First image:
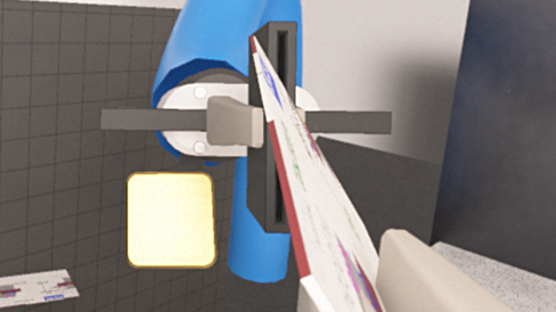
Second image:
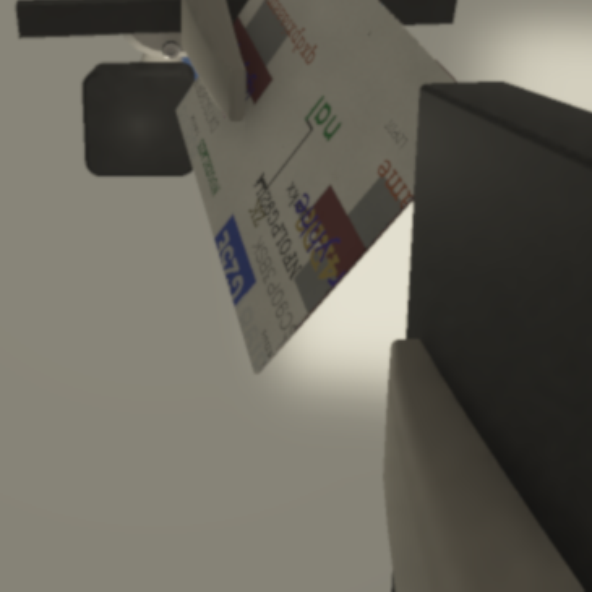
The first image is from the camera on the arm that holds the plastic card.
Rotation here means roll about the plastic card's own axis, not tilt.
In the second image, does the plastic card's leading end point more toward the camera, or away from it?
Toward
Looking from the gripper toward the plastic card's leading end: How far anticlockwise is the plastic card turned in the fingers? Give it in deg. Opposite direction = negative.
32
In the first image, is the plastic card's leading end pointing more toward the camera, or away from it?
Away
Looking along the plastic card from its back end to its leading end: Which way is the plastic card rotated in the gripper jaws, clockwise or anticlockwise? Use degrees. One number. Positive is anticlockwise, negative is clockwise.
32
